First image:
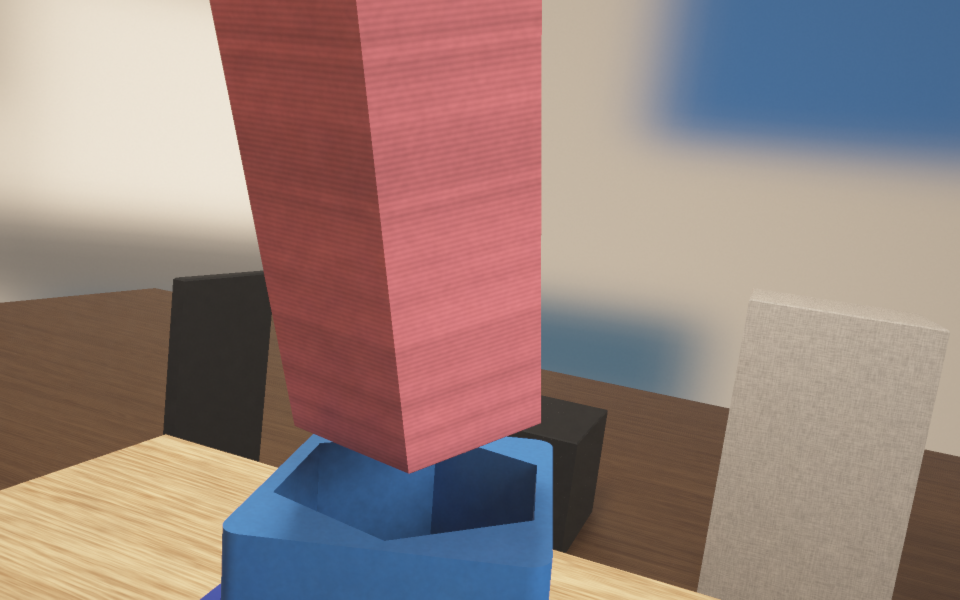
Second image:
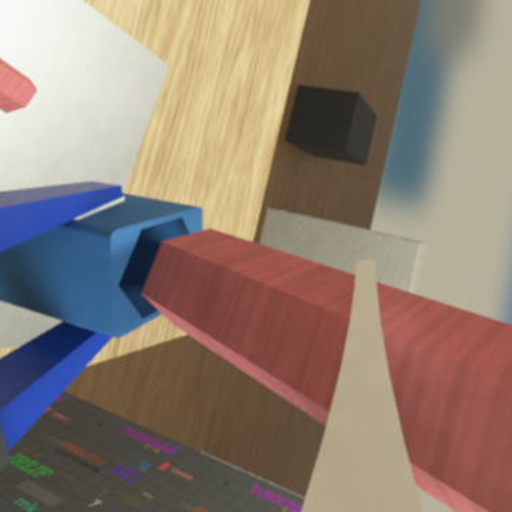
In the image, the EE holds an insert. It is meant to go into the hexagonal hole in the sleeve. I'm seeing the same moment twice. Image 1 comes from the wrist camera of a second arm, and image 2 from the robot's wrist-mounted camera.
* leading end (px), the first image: (424, 389)
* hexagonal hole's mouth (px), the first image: (415, 477)
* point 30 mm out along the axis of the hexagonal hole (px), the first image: (427, 281)
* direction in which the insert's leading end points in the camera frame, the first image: [0.04, 0.88, 0.48]
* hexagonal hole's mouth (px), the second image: (163, 266)
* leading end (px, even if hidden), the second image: (190, 274)
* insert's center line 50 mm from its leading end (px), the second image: (271, 313)
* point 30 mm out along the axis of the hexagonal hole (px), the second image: (226, 281)
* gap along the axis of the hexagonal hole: 13.9 mm
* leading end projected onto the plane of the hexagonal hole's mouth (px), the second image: (162, 267)
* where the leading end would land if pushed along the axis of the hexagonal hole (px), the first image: (418, 478)
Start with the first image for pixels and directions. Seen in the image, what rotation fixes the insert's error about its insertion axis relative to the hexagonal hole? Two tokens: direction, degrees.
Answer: clockwise 4
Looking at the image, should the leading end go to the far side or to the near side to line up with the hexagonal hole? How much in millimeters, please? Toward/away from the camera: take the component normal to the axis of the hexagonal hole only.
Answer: far side, 0.5 mm
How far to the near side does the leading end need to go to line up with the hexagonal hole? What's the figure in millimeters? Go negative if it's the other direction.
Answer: -0.5
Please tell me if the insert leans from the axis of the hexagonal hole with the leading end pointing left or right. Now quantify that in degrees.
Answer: right, 7°
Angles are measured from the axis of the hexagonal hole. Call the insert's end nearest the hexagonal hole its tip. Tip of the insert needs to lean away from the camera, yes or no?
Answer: No
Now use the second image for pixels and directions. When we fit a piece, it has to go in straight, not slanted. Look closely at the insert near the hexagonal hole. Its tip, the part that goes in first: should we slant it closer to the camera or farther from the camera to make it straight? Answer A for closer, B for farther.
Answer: A
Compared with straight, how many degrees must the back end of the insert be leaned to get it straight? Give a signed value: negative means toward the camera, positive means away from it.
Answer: +21°
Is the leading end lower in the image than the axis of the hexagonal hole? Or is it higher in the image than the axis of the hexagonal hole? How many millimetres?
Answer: lower, 0.7 mm
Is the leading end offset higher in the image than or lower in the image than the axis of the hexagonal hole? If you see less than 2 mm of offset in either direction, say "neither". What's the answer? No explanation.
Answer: neither
